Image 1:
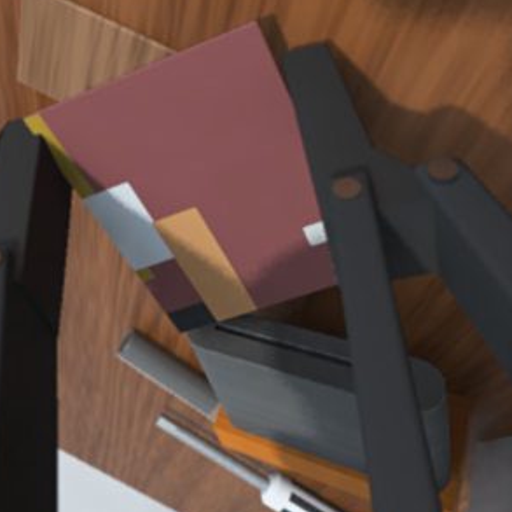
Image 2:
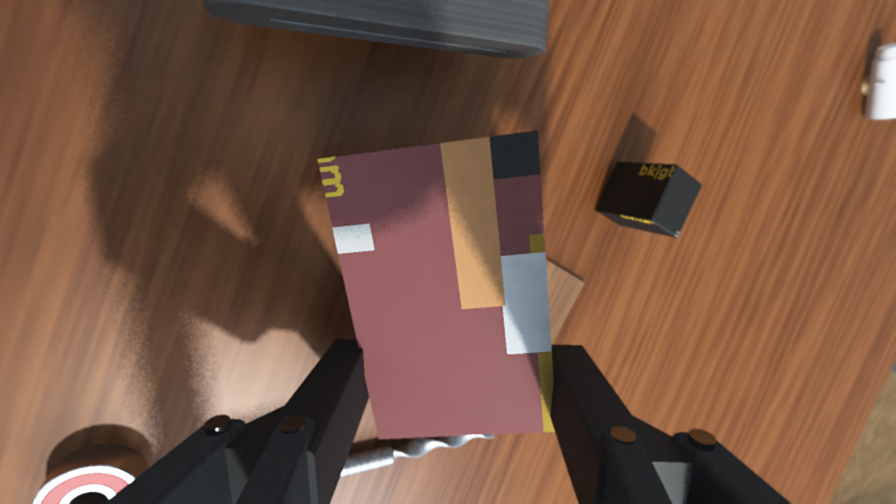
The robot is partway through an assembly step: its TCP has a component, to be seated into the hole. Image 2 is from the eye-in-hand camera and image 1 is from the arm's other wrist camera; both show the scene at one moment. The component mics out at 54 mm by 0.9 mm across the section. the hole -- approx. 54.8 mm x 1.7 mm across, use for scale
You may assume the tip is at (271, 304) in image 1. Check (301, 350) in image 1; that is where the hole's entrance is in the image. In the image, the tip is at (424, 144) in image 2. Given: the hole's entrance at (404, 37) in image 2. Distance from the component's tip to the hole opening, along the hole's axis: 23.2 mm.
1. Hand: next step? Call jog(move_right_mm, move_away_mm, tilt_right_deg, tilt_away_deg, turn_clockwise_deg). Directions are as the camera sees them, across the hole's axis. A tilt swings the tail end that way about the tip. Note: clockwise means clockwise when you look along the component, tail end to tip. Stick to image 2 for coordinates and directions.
jog(-4.8, -1.4, -9, -3, 30)

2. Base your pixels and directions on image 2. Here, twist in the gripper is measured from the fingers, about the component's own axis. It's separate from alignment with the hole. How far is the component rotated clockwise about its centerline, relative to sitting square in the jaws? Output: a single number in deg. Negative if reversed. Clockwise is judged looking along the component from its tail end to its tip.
-3

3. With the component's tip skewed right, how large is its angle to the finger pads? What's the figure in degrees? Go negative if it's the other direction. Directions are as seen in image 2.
-8
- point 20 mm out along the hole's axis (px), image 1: (290, 313)
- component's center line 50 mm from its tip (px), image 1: (200, 184)
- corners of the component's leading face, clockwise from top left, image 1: (184, 329), (362, 274), (363, 276), (185, 332)
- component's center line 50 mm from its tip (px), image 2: (450, 329)
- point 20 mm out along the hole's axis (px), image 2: (404, 130)
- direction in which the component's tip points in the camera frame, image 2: [-0.13, -0.95, -0.29]
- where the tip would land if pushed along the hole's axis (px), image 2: (425, 40)
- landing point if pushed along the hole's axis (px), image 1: (285, 346)

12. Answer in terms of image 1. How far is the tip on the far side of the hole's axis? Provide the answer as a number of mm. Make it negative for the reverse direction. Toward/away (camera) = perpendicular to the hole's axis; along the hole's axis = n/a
2.4

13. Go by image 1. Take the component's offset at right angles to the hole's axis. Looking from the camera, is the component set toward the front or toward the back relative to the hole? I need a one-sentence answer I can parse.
It is set toward the back.
